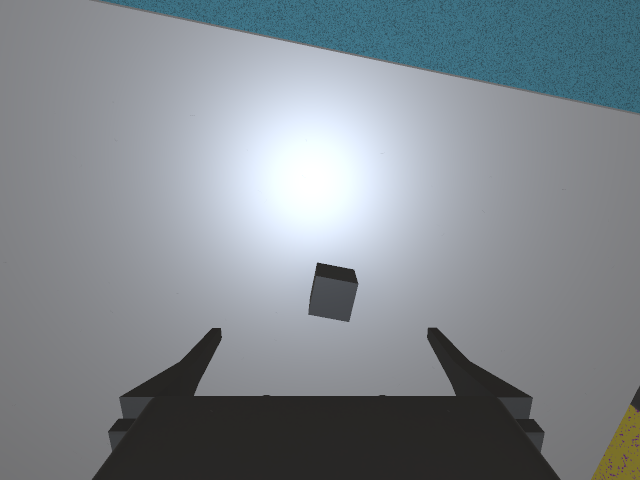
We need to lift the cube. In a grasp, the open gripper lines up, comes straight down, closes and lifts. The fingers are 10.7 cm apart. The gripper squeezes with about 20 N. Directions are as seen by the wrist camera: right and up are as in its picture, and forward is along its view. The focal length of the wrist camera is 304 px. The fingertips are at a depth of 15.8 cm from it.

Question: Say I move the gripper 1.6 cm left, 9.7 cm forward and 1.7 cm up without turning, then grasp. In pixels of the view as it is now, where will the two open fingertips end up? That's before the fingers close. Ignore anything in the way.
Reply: (239, 277) and (367, 276)

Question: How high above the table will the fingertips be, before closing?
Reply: 1.3 cm

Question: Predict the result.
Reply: It's held firmly, and lifts cleanly.
